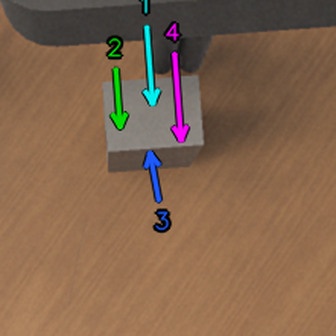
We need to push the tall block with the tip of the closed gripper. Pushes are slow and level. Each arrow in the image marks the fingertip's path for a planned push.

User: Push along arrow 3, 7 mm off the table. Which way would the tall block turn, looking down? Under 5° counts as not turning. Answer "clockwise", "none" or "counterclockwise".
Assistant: none
